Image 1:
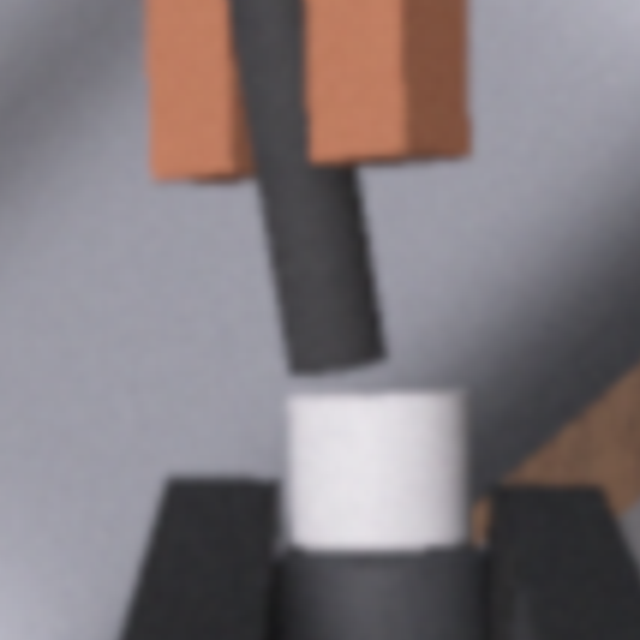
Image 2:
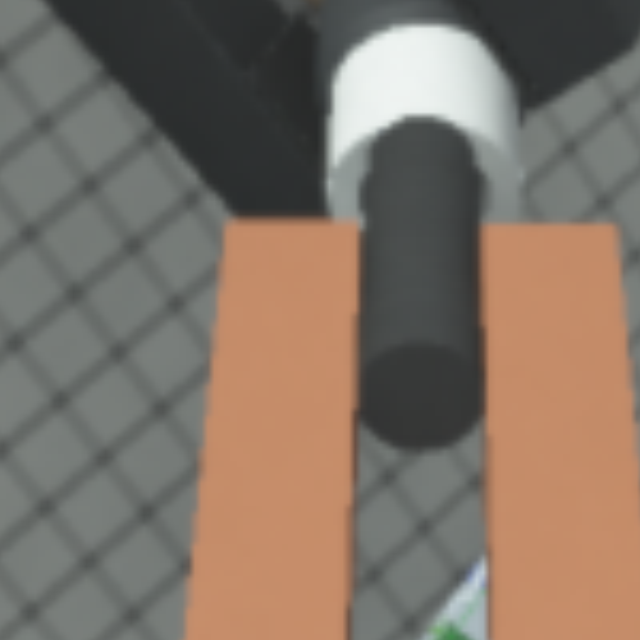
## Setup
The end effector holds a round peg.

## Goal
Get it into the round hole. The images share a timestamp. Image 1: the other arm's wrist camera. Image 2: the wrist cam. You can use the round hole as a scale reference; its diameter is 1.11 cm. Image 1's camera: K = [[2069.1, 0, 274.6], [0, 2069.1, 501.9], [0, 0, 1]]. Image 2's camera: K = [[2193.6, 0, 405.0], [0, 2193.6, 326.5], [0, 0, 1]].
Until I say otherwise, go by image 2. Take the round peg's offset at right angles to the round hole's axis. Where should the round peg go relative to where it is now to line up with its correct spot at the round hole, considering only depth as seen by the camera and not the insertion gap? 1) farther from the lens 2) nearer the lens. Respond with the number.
1
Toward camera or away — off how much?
5.8 mm toward the camera.
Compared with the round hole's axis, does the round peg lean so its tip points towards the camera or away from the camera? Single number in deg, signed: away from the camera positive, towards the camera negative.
12
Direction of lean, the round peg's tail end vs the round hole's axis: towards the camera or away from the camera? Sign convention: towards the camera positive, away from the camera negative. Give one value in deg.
12
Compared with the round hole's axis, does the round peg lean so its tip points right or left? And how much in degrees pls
0°
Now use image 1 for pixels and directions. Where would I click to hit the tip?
[337, 364]
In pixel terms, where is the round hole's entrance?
[378, 395]
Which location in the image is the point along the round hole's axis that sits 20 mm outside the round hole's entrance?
[373, 168]
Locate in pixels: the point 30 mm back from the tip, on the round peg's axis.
[281, 14]
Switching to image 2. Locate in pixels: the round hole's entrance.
[424, 196]
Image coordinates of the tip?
[422, 163]
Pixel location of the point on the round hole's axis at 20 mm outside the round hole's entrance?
[424, 366]
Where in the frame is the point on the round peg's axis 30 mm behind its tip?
[420, 363]
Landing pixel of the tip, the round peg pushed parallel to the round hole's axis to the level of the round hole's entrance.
[422, 142]
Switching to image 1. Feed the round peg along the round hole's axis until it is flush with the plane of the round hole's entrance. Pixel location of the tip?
[338, 396]
